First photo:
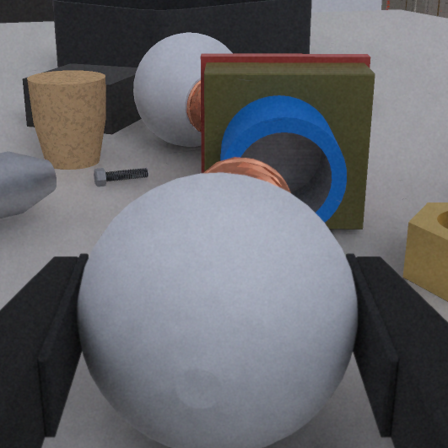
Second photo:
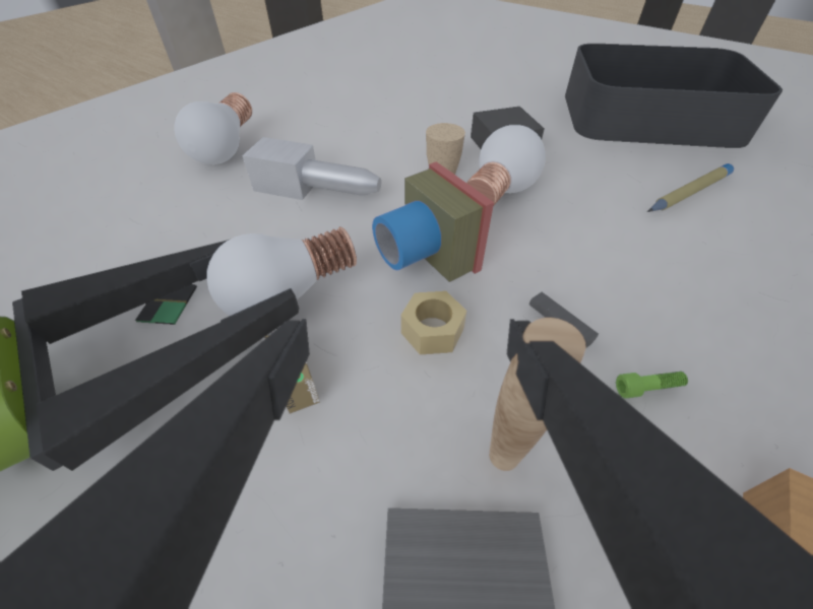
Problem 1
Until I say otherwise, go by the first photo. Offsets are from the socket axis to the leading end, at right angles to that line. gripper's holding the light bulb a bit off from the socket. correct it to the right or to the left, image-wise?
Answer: to the right

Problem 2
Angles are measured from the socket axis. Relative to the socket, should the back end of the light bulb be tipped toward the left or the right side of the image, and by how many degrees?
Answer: Toward the right side, 5 degrees

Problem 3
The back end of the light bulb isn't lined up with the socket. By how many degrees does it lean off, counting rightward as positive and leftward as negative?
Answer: -5°
